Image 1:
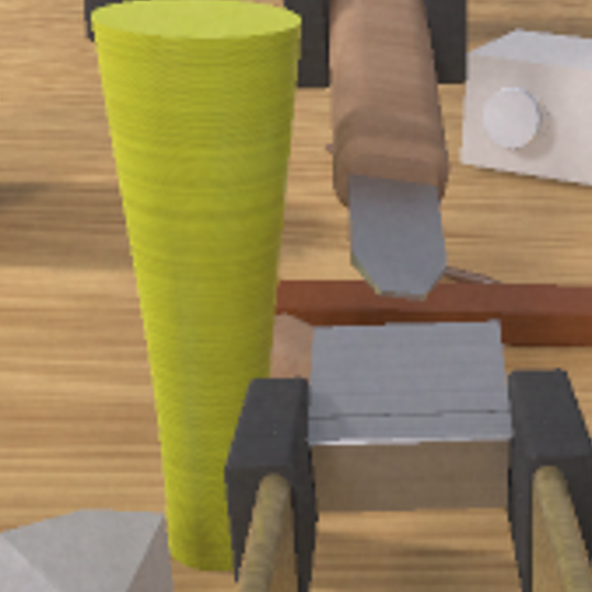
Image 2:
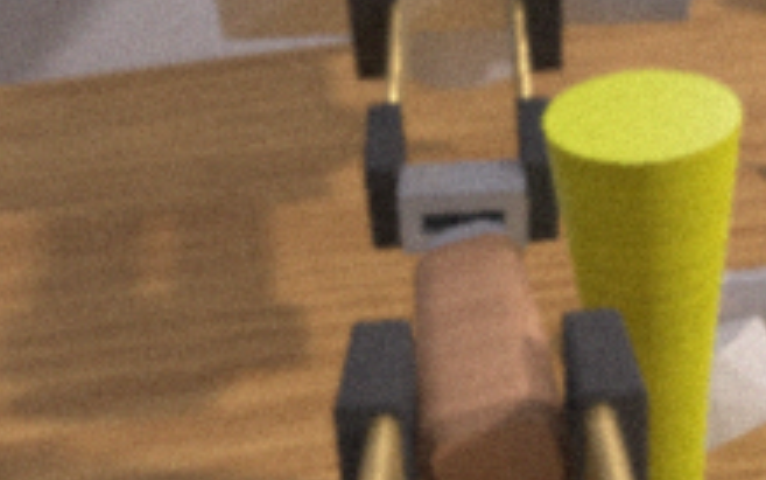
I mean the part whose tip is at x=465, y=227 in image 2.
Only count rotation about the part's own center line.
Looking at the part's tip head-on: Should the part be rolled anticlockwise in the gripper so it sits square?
Yes
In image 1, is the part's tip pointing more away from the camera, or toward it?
Toward
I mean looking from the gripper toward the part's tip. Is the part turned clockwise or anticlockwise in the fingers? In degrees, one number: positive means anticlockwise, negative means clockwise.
+13
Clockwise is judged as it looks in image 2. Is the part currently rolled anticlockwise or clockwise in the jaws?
Anticlockwise
